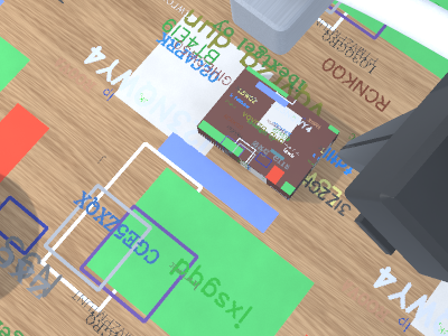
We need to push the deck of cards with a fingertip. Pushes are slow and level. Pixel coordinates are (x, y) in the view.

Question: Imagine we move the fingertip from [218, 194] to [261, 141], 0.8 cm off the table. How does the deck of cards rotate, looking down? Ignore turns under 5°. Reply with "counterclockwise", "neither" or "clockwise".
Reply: neither
